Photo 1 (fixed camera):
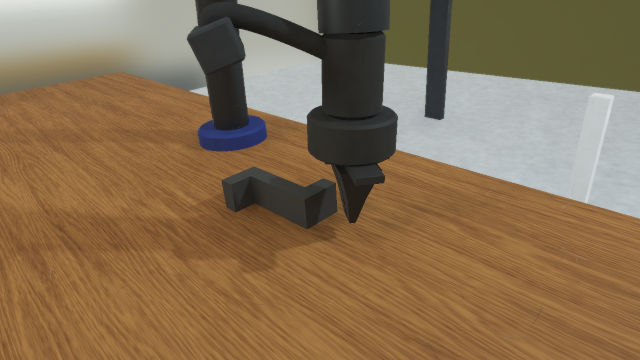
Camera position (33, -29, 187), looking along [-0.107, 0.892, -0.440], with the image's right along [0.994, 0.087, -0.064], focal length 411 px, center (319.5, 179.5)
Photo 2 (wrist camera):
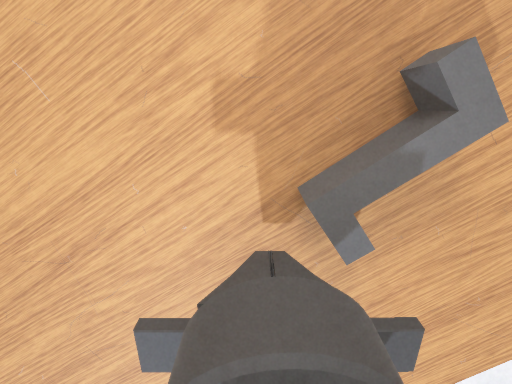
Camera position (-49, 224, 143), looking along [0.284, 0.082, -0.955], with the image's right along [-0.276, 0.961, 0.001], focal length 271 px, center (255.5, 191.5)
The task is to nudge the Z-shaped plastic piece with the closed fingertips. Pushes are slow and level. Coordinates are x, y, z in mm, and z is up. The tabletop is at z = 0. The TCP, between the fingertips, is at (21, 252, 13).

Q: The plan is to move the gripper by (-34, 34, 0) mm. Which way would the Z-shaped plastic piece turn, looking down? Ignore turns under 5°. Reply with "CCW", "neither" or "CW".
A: CCW

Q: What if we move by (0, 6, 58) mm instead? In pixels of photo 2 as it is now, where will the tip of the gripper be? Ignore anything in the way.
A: (295, 348)
